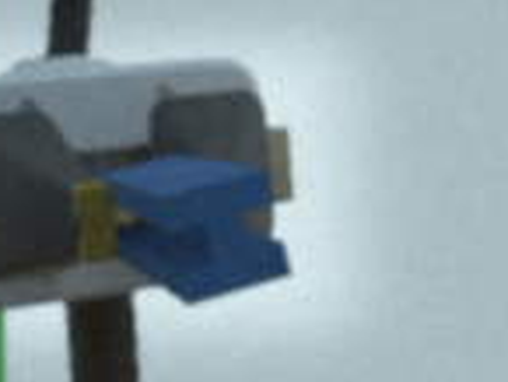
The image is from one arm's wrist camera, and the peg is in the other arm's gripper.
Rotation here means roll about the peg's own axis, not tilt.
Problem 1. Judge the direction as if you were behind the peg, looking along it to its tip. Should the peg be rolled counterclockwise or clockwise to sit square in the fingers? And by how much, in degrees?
8° counterclockwise

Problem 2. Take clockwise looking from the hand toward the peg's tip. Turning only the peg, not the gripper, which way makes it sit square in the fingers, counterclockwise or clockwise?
Counterclockwise

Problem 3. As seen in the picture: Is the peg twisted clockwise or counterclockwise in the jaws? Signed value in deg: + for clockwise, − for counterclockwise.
-8
